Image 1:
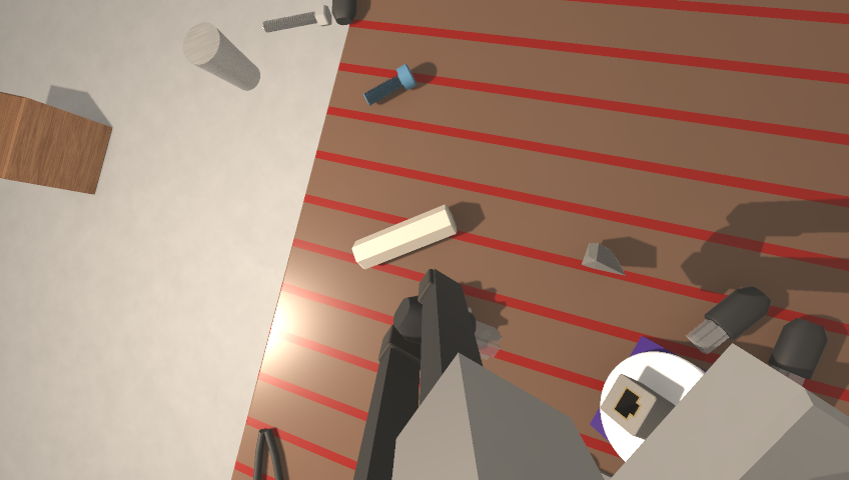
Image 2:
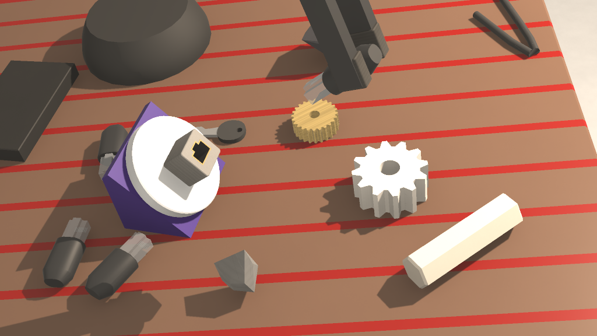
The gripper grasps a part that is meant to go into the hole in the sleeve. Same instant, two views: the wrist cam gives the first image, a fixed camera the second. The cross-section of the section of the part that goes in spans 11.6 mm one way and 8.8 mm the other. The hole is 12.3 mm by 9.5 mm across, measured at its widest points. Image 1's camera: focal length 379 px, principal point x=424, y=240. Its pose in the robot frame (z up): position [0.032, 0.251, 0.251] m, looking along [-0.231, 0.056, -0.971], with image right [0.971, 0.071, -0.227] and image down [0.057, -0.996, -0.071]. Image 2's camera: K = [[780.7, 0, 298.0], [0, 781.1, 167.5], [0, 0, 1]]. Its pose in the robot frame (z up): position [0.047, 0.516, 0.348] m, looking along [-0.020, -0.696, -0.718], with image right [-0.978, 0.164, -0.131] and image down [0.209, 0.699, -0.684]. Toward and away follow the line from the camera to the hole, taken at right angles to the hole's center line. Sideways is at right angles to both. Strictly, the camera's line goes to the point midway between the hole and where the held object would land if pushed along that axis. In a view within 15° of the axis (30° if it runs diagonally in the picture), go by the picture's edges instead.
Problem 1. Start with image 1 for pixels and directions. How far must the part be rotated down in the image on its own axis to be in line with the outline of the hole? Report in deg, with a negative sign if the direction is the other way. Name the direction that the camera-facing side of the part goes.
-9
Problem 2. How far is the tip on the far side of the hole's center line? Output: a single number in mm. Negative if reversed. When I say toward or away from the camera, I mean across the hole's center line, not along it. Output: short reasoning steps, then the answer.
Image 1: tip at x=491, y=343, hole at x=626, y=403
Image 2: tip at x=311, y=93, hole at x=201, y=152
Let g be the gap along the axis, d the offset away from image 1's camera, and s the offset downward in image 1
s ≈ -1.6 mm
In image 1 it looks 50.2 mm out along the axis: 0.52 g + 0.85 d + 0.01 s = 50.2
In image 2 it looks 3.7 mm across the axis (down is positive): 0.77 d - 0.64 s = 3.7
Solving: g = 90.9 mm, d = 3.5 mm
=> 3.5
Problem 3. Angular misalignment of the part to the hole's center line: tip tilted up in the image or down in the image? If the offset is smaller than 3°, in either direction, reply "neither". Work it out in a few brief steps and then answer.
Tip at x=491, y=343
30 mm back along its center line: x=431, y=322
If it were straight, that would be at x=433, y=319
The difference has a component of 3.6 px down in the image
At about 2.72 px/mm, that's 3.6 / 2.72 = 1.3 mm
Its tail end leans asin(1.3 / 30) = 2° that way, so its tip points up in the image
=> neither
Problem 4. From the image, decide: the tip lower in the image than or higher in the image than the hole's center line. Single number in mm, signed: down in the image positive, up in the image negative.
-1.6
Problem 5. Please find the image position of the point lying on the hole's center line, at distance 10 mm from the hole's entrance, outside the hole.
x=614, y=398
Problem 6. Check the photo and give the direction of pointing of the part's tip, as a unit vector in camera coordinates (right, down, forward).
[0.82, 0.38, 0.42]
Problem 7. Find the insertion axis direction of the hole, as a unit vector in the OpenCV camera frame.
[0.80, 0.42, 0.42]
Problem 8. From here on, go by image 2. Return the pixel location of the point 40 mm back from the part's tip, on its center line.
x=370, y=56
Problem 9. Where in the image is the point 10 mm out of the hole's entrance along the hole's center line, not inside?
x=211, y=145
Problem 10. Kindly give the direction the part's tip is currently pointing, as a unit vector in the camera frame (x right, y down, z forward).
[-0.67, 0.37, 0.64]
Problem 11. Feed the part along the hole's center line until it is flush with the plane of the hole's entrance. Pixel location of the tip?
x=206, y=157
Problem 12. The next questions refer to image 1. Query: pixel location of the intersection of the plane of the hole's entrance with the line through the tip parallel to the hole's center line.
x=620, y=397
